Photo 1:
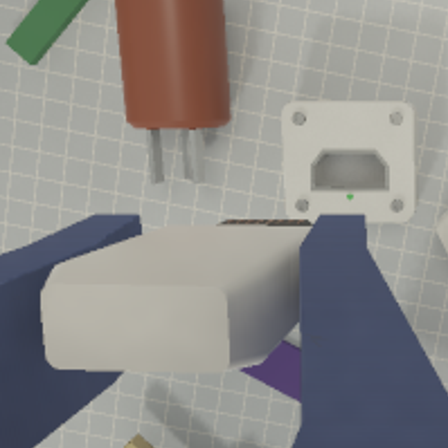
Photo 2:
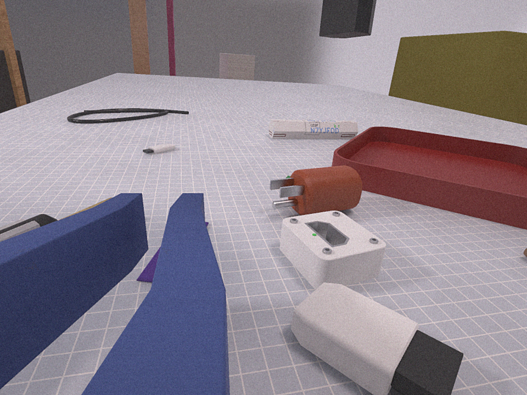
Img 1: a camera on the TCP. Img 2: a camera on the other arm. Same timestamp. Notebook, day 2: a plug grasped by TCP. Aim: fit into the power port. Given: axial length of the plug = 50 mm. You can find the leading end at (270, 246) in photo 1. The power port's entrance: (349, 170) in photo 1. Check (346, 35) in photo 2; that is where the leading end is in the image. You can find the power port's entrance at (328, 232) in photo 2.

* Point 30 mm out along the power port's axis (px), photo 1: (332, 181)
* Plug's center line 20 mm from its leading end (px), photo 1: (230, 270)
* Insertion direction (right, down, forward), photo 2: [-0.07, 0.91, 0.40]
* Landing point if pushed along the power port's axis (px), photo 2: (316, 232)
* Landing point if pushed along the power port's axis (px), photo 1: (344, 188)
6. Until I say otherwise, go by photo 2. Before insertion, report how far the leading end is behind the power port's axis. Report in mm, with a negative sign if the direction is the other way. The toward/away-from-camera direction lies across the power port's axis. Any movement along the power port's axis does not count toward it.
-2.1
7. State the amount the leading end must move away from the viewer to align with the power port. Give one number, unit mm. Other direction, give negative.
2.1
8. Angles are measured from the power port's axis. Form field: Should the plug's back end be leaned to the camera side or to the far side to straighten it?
The back end should be leaned 3° to the camera side.
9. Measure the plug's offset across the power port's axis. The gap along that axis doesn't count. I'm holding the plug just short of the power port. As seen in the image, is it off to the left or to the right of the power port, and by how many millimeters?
To the left, 5.6 mm
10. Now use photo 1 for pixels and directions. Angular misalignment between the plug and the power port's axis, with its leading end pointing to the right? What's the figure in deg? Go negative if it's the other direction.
3
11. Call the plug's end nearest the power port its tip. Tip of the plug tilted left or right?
Right
